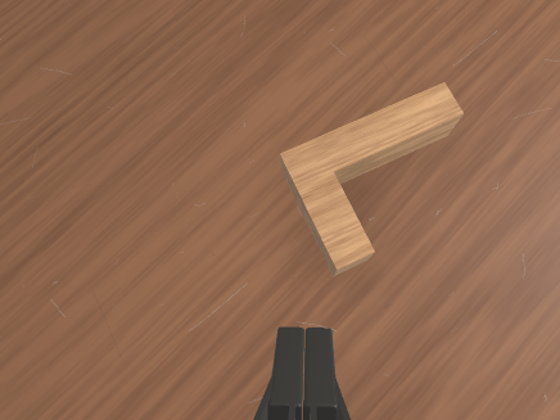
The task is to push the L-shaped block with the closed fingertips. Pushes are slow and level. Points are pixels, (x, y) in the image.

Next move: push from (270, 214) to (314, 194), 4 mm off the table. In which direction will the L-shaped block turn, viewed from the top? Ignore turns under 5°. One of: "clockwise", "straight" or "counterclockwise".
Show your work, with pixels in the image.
In the image, it goes mostly right.
The center of mass is at (358, 169). Projected to the push's height, it's at (356, 175).
The push's line passes through the center of mass.
Pushing right, through the center of mass, slides it with almost no turn.
Answer: straight
